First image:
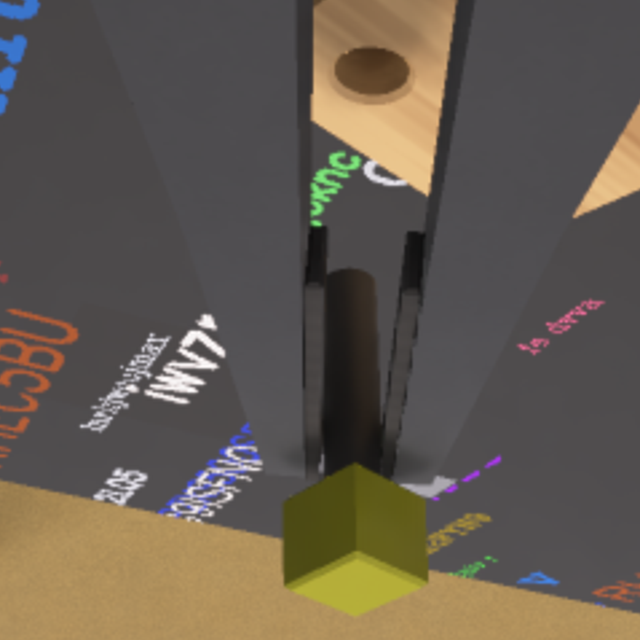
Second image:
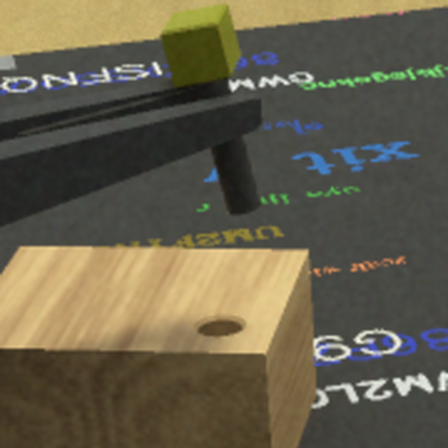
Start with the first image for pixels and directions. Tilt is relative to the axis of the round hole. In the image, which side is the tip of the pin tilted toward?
Left
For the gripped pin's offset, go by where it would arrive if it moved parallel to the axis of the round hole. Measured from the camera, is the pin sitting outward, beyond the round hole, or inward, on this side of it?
Outward
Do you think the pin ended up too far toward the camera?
No
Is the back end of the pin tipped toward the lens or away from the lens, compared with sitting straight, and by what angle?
Toward the lens, 9°
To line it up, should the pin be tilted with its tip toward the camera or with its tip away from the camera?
Tilt it 9° with its tip toward the camera.
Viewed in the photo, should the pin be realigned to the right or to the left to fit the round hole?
Right
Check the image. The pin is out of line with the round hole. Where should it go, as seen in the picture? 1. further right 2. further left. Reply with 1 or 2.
1
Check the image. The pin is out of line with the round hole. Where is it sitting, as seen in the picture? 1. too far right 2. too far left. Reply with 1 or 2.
2
